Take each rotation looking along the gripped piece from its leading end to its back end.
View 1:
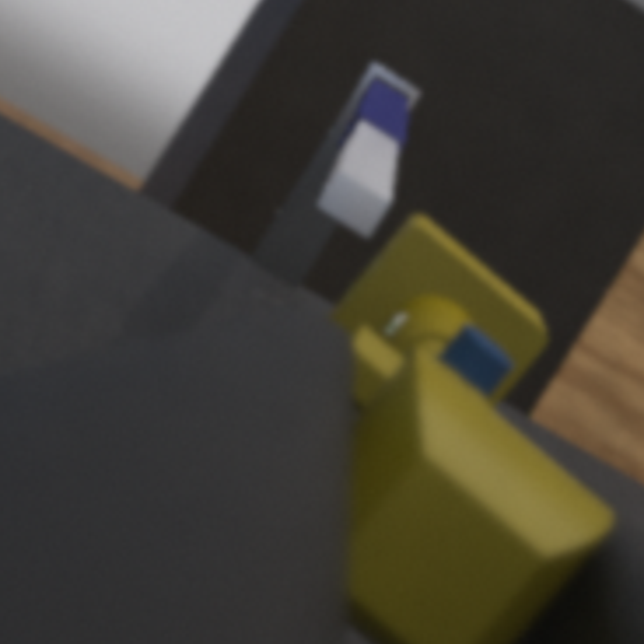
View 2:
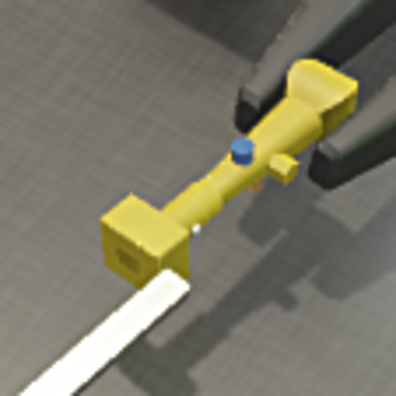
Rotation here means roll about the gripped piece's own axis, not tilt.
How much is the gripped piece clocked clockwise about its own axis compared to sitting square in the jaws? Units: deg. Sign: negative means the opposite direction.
-8

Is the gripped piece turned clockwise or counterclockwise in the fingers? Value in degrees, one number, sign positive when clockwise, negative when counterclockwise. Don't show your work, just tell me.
-8
